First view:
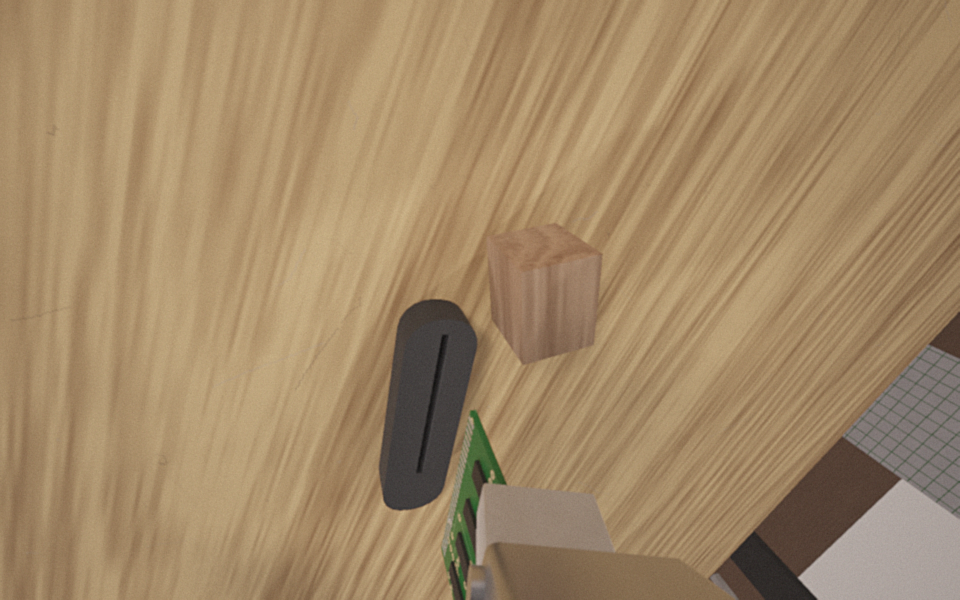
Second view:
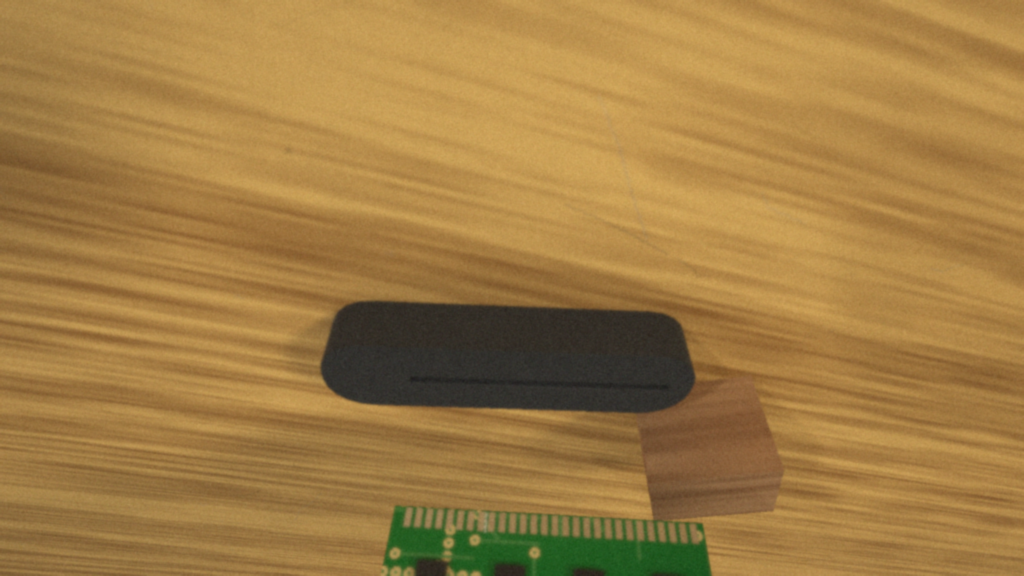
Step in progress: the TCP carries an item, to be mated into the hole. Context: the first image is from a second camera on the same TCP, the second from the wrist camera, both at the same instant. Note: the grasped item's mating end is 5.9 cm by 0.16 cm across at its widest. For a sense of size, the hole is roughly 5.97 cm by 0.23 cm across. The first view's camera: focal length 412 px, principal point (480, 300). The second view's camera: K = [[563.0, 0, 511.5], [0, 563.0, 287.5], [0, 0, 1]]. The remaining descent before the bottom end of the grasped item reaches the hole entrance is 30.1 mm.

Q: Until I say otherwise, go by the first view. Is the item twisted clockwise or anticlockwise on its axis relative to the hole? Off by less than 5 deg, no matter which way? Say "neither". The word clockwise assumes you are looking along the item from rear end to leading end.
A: neither
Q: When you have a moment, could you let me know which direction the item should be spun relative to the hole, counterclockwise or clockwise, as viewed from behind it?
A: Clockwise
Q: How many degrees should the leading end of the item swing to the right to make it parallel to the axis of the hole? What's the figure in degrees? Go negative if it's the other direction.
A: -1.4
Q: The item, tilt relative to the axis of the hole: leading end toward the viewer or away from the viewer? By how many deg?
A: 3.0 deg toward
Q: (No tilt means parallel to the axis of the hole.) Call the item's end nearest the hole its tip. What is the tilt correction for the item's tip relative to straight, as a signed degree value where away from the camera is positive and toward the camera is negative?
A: +3.0°
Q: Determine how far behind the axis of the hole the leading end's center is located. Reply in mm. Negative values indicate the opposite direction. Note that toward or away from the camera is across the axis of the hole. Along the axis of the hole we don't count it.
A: -0.1
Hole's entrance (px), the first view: (431, 410)
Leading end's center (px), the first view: (456, 487)
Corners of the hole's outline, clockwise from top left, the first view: (442, 335), (449, 335), (422, 472), (416, 473)
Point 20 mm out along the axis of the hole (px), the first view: (447, 458)
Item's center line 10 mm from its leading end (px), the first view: (466, 522)
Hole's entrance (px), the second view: (540, 384)
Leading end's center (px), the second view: (547, 515)
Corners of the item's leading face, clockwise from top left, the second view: (399, 505), (697, 522), (695, 525), (400, 508)
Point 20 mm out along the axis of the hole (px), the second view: (544, 466)
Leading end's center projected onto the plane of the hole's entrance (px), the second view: (541, 383)
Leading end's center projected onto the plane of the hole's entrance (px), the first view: (430, 410)
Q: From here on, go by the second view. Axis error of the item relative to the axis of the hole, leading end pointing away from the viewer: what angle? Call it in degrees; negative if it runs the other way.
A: +0.5
